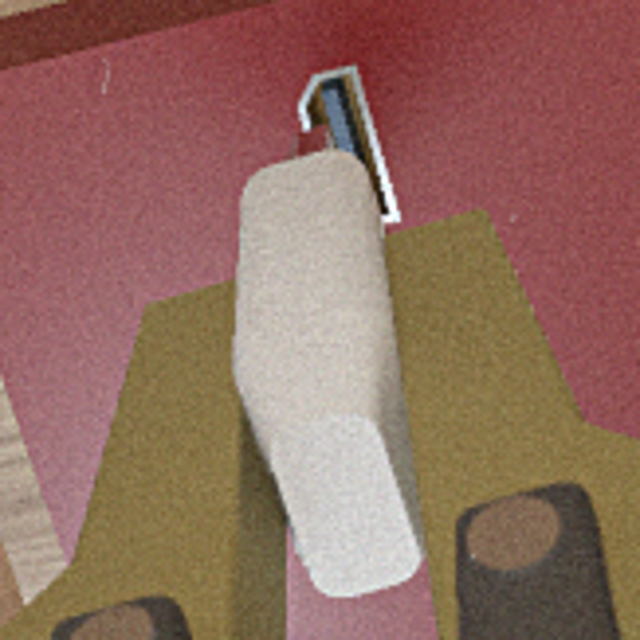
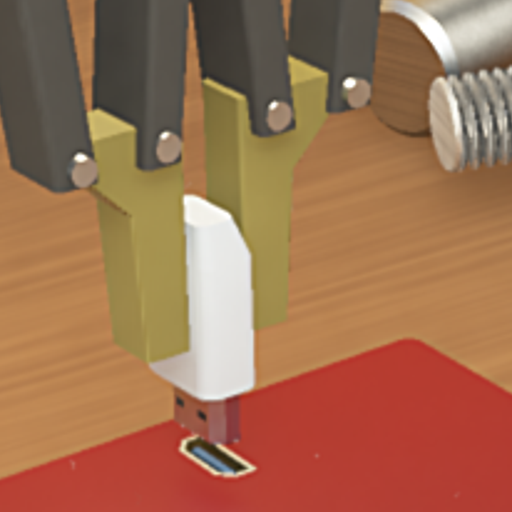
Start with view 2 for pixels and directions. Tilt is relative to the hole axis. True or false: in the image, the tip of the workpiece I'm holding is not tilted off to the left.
False

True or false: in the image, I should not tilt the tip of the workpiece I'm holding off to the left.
True

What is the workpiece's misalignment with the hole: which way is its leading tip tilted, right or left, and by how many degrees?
Left, 2 degrees

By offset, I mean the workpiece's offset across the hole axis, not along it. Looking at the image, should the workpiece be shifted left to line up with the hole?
No

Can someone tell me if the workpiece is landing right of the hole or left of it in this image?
It's landing left of it.

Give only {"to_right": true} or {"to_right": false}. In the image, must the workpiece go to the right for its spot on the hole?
{"to_right": true}

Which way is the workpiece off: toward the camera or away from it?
Toward the camera, 2.2 mm.

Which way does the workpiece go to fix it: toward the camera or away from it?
Away from the camera, 2.2 mm.
